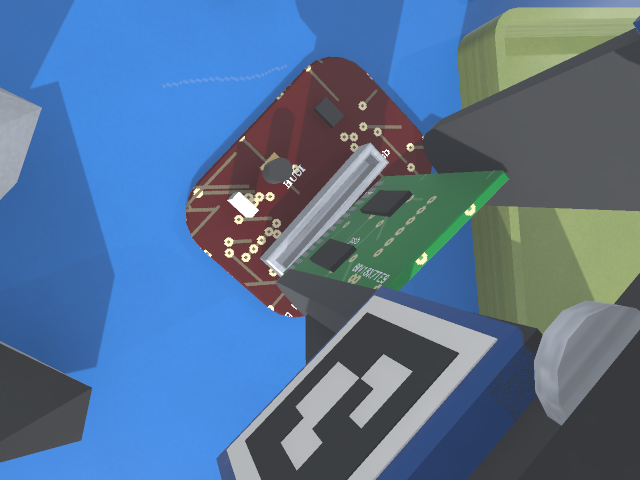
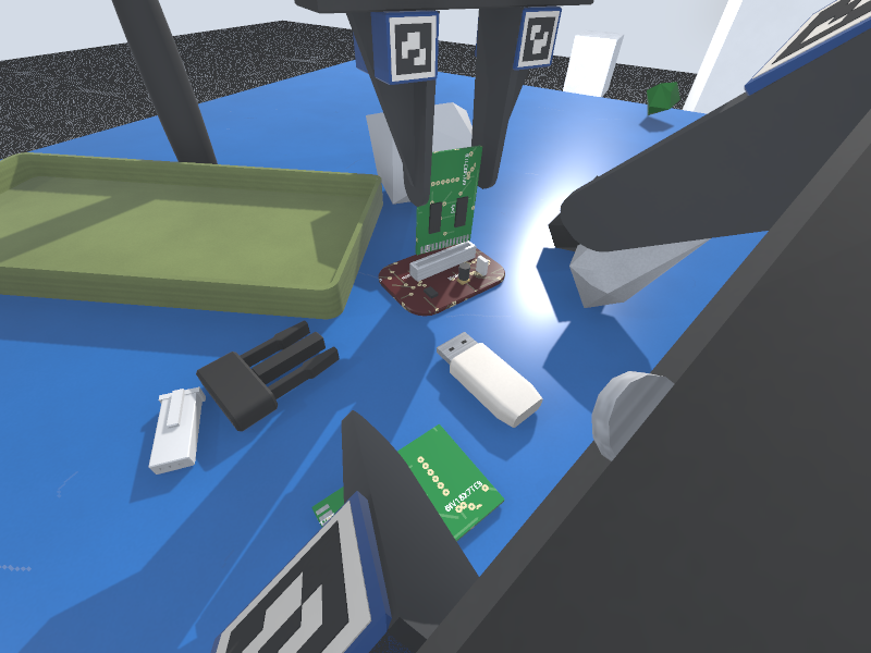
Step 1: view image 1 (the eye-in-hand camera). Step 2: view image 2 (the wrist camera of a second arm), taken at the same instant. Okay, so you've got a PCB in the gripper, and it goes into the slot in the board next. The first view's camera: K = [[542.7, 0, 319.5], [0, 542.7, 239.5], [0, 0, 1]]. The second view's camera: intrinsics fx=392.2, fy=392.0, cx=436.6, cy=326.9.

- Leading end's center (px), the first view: (335, 226)
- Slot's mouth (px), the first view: (329, 209)
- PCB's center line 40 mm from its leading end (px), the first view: (419, 245)
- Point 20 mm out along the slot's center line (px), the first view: (364, 208)
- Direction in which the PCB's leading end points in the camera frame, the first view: [-0.28, -0.09, 0.96]
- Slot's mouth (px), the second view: (444, 253)
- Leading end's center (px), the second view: (443, 247)
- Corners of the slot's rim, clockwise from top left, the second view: (415, 263), (467, 242), (471, 245), (418, 266)
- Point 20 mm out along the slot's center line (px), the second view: (446, 215)
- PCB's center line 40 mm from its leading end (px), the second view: (450, 161)
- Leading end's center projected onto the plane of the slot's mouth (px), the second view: (443, 249)
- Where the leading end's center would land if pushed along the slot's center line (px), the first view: (333, 226)
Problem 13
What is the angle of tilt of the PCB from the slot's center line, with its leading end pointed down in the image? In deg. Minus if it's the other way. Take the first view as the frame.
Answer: -3
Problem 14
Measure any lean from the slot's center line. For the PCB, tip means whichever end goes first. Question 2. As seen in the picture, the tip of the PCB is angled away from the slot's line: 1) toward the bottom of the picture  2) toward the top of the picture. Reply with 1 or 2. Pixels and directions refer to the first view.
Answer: 2
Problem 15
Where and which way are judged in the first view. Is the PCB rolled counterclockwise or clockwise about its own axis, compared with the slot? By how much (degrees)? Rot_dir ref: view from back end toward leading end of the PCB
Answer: Clockwise, 4 deg
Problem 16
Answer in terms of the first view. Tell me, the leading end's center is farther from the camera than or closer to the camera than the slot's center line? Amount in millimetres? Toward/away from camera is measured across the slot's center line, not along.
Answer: Farther, 1.0 mm
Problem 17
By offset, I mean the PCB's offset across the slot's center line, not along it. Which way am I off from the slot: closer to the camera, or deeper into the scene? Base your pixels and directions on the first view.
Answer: Deeper into the scene.
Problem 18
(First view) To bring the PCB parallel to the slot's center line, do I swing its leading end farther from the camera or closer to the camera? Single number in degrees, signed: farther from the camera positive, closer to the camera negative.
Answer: -1
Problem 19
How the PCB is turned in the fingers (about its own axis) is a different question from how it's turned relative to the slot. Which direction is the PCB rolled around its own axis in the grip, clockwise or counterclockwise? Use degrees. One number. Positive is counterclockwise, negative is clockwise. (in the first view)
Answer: 0
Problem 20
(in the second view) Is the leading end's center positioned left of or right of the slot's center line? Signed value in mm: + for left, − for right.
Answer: 0.4
